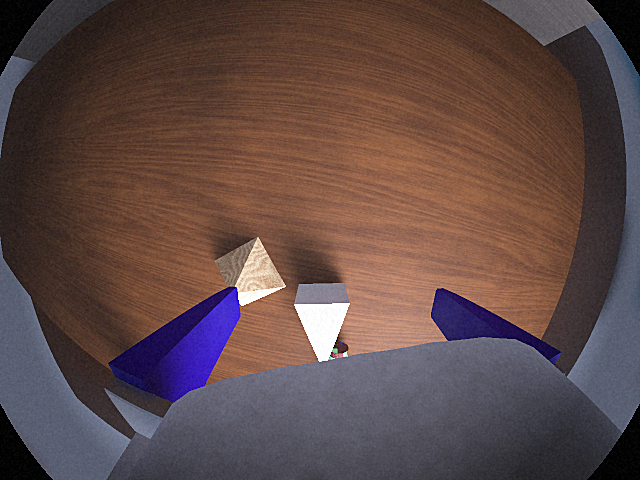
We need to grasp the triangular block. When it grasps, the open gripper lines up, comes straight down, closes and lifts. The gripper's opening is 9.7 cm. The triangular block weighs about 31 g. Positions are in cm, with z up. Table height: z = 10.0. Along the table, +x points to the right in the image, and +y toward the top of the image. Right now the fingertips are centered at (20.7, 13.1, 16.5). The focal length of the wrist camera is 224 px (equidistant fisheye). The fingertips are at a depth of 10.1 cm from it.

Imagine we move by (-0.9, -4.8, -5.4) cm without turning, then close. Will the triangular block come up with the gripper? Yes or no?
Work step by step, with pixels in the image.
Open fingertips: (259, 323) and (381, 325)
Their height above the table: 1.1 cm
Way in: clear.
The fingers overlap it by 2.2 cm from their tips.
Width at the pads: 2.0 cm
Once gripped, the pads press on it about 15° from head-on.
Weight: about 31 g
Center of mass: (322, 316), 1.3 cm horizontally from the middle of where it's gripped
The pads can hold that.
Answer: Yes

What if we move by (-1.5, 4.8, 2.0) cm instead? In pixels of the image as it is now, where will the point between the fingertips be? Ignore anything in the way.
(301, 203)

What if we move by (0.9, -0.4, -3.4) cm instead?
(349, 285)

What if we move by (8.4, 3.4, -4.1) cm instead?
(456, 223)

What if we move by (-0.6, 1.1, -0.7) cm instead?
(326, 278)

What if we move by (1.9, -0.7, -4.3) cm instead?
(362, 284)

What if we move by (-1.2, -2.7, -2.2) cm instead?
(315, 326)

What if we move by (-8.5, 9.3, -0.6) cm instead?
(175, 121)

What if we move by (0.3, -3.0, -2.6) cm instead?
(339, 328)
